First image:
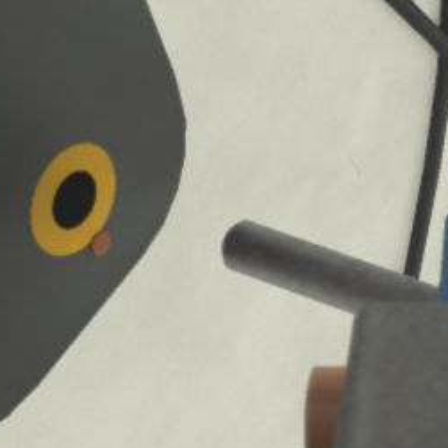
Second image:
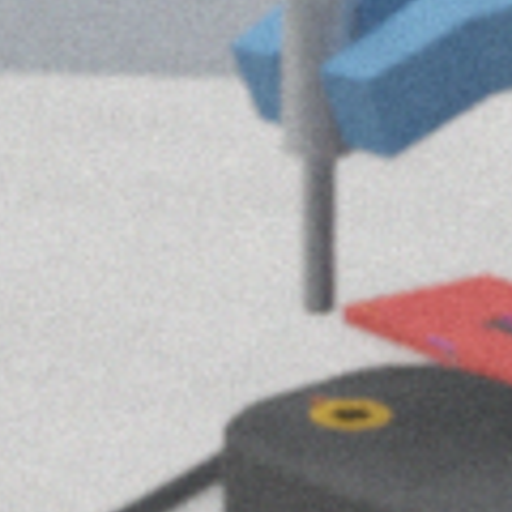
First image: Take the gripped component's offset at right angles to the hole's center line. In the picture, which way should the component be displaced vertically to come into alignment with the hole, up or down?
Down
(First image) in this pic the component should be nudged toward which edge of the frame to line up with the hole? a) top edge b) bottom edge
b
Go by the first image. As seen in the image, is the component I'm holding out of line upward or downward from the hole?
upward
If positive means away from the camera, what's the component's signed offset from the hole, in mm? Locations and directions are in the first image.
+4 mm
